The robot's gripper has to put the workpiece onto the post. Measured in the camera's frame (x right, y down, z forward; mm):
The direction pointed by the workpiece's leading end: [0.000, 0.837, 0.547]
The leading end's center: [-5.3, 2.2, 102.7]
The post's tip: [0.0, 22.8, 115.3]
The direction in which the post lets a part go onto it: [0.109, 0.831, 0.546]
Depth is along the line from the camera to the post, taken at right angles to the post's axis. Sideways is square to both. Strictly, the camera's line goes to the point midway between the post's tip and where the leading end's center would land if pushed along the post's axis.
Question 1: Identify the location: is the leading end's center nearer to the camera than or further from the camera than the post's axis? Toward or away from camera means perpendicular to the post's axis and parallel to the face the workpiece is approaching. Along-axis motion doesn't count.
Further
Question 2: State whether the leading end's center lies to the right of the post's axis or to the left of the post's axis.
Left
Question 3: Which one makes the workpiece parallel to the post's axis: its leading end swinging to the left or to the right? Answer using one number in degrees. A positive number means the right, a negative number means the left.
6
